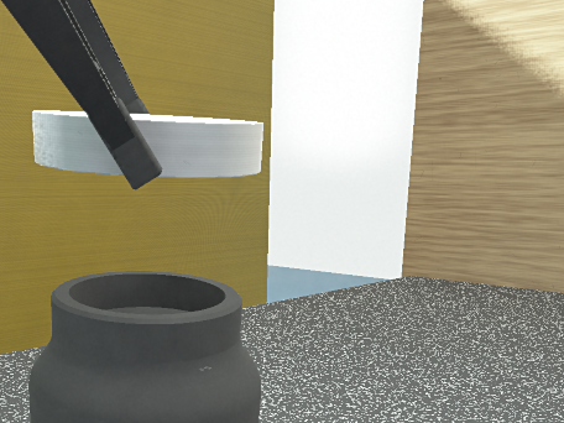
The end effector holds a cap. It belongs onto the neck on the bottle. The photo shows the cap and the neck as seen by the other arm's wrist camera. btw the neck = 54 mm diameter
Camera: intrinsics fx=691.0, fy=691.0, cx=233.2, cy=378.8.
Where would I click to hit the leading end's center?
(149, 165)

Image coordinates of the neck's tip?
(148, 292)

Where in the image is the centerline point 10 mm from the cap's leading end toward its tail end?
(150, 125)

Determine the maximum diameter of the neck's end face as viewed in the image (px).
184

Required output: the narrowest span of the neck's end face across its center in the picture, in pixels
47

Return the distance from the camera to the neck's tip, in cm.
20.0 cm

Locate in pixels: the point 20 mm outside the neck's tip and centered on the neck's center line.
(149, 221)

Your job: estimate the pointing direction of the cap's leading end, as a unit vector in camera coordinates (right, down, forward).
[-0.05, 0.93, 0.37]

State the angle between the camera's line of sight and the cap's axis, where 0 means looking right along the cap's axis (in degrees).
85

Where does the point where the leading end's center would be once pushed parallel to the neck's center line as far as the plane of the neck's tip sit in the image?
(148, 293)
